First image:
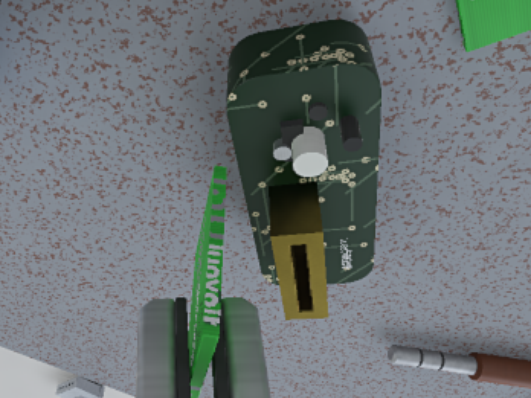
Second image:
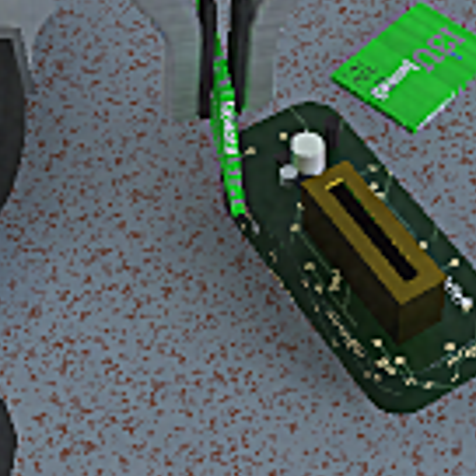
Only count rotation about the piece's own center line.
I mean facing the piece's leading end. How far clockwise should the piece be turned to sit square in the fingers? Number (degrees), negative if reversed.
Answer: 5.6
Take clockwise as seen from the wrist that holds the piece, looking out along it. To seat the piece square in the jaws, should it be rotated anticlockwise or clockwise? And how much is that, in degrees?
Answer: 5.6° anticlockwise
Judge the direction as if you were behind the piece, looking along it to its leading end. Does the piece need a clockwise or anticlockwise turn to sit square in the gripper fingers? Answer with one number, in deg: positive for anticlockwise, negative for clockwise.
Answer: 5.6
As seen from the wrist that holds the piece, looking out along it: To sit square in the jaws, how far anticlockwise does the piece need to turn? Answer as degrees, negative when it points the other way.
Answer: 5.6
